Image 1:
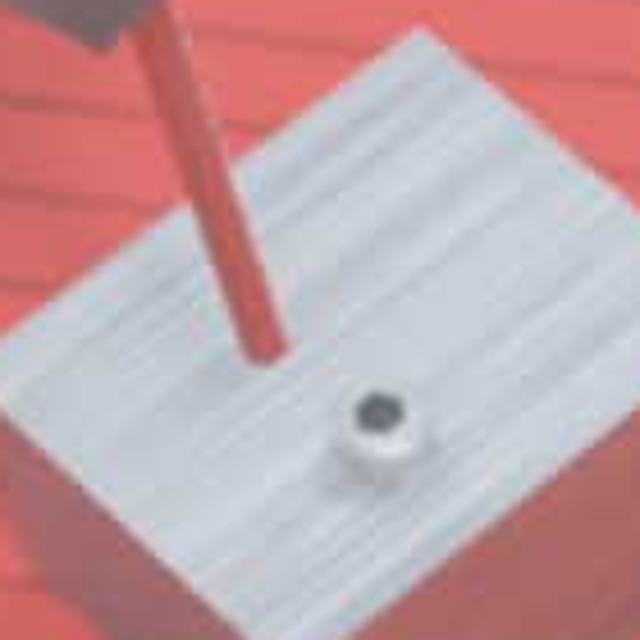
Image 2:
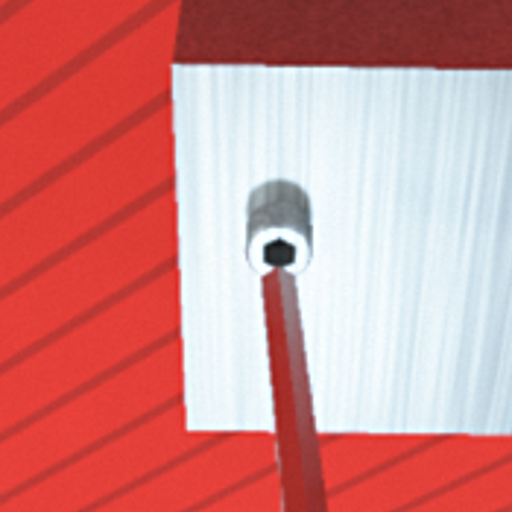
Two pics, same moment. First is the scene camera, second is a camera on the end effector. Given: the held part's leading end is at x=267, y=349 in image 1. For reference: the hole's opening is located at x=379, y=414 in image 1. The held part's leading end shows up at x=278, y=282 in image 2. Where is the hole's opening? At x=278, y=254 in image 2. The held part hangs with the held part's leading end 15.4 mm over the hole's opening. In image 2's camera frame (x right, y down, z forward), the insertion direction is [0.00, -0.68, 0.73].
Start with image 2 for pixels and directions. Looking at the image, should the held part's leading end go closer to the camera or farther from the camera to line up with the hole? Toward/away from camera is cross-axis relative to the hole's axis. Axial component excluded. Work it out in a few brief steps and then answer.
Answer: Image 2: tip at x=278, y=282, hole at x=278, y=254
Image 1: tip at x=267, y=349, hole at x=379, y=414
Let g be the gap along the axis, d the offset away from image 2's camera, and s the offset to the right in image 2
s ≈ -0.1 mm
In image 2 it looks 2.4 mm out along the axis: 0.55 g + 0.84 d = 2.4
In image 1 it looks -6.2 mm across the axis (right is positive): 0.87 d - 0.49 s = -6.2
Solving: g = 15.3 mm, d = -7.2 mm
So: farther

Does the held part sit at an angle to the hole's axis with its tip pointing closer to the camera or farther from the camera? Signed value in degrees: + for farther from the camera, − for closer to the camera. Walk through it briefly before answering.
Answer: If it were straight, the held part would be seen about 34° from end-on
It's seen about 34° from end-on
Its tail end leans 34 - 34 = 0°
So: 0

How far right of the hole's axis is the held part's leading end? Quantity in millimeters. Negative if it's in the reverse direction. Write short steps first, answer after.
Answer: Tip at x=278, y=282, hole at x=278, y=254
Gap along the axis ≈ 15.4 mm
Pushed straight in, it lands at x=278, y=190
Its miss has a component of 0.6 px left
Scale that way ≈ 10.21 px/mm
Offset = 0.6 / 10.21 = 0.1 mm
So: -0.1
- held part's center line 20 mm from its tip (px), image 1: x=200, y=159
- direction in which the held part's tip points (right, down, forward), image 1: [0.06, 0.54, 0.84]
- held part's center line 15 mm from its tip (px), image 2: x=290, y=390
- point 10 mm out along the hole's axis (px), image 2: x=278, y=312
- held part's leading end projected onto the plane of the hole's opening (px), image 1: x=304, y=474

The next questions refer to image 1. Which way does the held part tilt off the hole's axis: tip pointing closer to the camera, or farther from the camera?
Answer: closer
